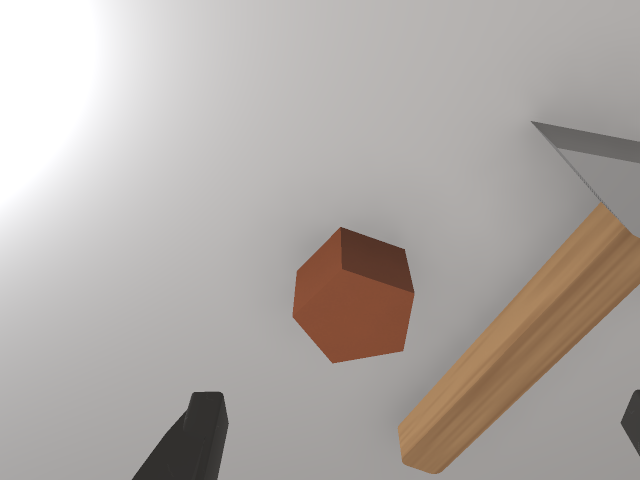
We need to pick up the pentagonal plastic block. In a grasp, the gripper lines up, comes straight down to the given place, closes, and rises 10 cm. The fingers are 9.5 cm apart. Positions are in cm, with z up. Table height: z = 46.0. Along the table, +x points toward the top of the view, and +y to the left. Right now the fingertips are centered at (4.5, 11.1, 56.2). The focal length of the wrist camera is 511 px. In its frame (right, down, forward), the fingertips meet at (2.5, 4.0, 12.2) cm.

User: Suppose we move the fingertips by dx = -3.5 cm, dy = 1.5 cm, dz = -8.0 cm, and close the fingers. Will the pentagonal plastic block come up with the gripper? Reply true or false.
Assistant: true

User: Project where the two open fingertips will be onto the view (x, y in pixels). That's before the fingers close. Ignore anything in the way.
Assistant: (231, 307) and (464, 305)
